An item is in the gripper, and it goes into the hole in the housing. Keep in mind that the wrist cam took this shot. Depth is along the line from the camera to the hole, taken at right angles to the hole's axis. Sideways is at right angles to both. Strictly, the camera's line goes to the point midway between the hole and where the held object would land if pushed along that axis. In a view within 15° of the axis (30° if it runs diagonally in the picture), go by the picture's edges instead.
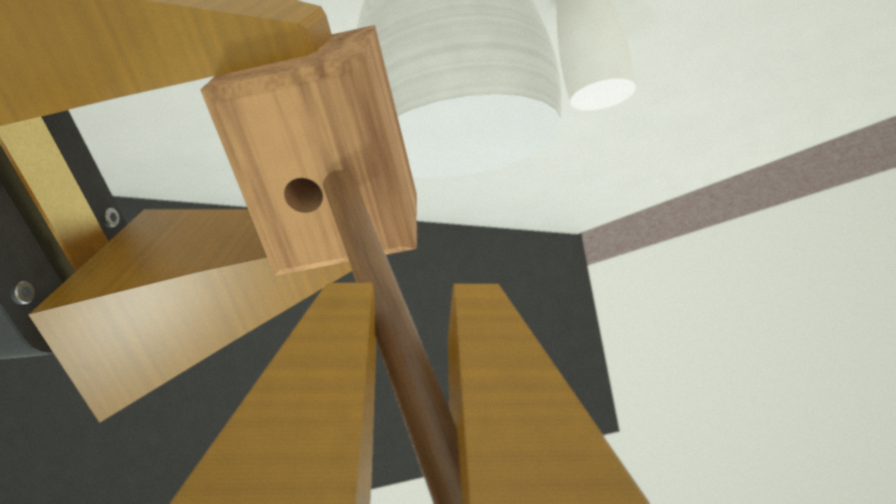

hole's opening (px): (303, 195)
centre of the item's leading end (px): (338, 183)
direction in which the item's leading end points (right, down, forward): [-0.33, -0.64, 0.69]
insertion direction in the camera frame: [-0.04, -0.50, 0.87]
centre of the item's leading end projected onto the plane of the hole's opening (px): (339, 180)

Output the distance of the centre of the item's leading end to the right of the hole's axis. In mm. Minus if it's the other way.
5

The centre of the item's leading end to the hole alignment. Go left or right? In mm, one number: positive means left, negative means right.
5

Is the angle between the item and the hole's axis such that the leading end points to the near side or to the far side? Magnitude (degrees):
near side, 5°

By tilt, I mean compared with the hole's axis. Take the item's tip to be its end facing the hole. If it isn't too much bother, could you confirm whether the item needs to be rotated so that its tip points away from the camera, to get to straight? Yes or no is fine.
Yes

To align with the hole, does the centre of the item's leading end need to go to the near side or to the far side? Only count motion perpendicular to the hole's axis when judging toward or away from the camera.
far side

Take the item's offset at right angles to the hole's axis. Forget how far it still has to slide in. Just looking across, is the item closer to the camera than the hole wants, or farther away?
closer

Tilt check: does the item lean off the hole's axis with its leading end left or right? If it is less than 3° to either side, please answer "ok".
left

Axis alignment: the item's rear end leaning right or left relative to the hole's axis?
right
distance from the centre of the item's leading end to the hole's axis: 7 mm
